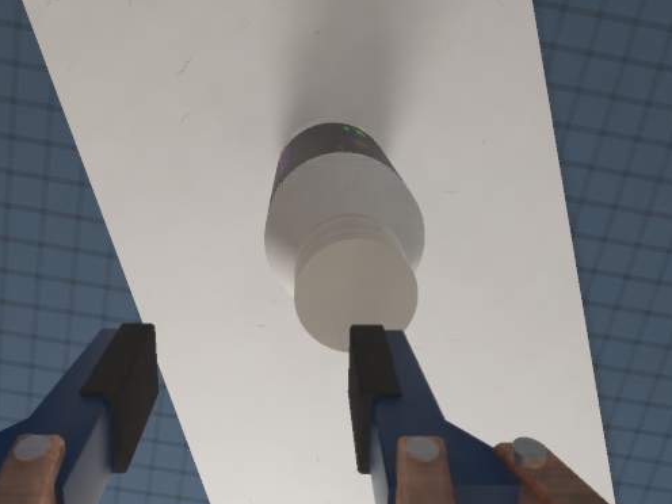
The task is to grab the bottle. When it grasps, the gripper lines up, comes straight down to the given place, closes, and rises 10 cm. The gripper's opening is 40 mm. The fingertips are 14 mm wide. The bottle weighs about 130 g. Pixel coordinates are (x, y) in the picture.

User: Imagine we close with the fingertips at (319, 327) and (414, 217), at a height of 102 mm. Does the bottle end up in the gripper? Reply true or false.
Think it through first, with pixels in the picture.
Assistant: Way in: clear.
The fingers overlap it by 24 mm from their tips.
Width at the pads: 30 mm
Once gripped, the pads press on it about 30° from head-on.
Weight: about 130 g
Center of mass: (337, 206), 7 mm horizontally from the middle of where it's gripped
The pads can hold that.
Answer: true
